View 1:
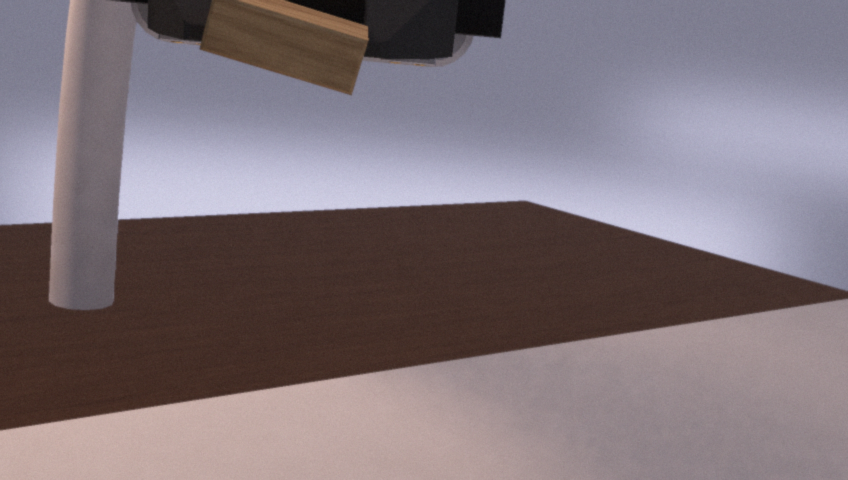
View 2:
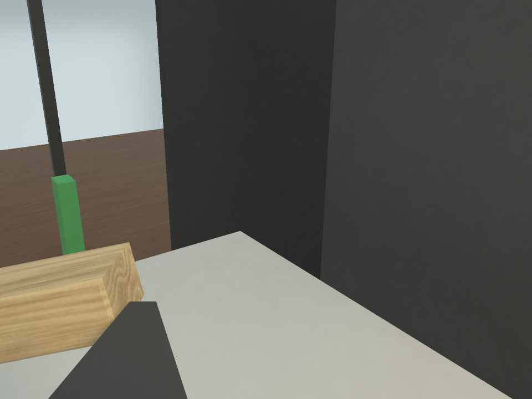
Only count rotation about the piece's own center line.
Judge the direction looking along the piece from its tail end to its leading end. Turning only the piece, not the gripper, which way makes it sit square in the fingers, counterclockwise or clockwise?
Clockwise
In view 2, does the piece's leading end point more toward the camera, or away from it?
Away
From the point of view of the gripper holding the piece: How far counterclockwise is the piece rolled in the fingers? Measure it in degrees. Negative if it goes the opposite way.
12
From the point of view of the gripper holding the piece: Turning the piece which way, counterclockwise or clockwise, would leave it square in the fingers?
Clockwise
